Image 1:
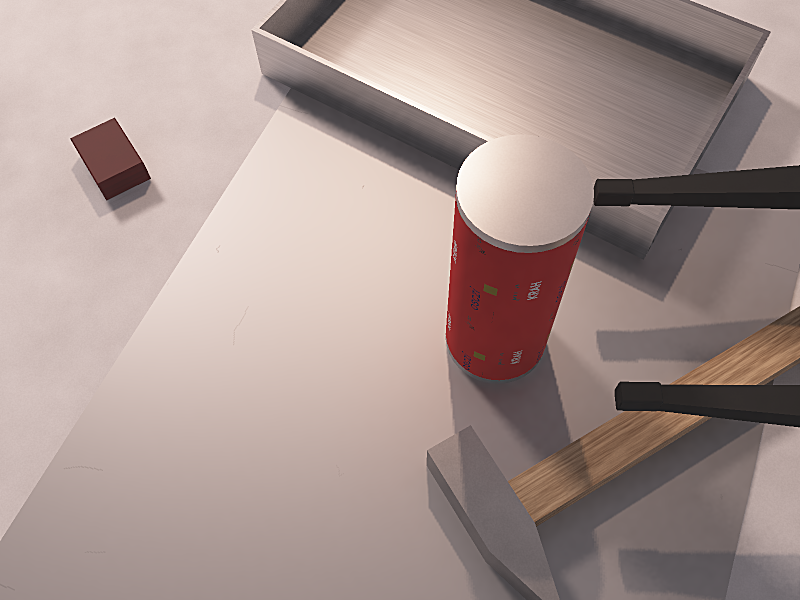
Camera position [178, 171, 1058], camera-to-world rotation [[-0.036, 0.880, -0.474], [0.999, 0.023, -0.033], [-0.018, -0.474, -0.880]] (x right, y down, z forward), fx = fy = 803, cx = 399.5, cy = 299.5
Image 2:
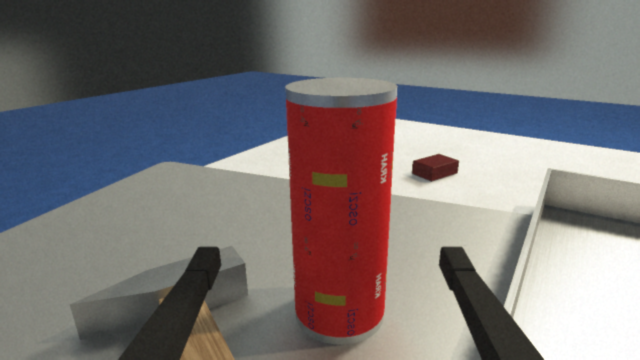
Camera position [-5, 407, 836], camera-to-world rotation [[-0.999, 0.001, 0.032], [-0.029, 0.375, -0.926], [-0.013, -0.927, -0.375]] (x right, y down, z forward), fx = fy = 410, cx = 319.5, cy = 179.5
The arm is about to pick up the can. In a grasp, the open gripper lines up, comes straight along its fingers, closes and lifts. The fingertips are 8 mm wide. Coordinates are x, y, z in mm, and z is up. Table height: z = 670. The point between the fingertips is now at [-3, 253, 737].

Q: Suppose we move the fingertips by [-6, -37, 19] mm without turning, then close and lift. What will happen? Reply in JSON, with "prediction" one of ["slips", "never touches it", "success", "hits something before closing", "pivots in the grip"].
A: {"prediction": "success"}

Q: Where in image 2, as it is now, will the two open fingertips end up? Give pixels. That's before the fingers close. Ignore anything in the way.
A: [247, 185] and [437, 184]

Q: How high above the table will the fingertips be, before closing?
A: 86 mm

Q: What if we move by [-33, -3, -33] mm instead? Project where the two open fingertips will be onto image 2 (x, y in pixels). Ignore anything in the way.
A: [297, 311] and [500, 312]

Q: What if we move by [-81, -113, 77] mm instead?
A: [382, 50] and [539, 48]

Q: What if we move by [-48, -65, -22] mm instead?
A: [330, 229] and [490, 229]

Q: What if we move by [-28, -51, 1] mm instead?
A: [294, 205] and [469, 204]

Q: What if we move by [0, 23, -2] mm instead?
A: [206, 292] and [453, 292]

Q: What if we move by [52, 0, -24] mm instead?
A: [116, 299] and [321, 300]

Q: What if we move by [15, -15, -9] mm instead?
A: [199, 255] and [398, 255]

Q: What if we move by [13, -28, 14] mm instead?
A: [206, 201] and [401, 200]
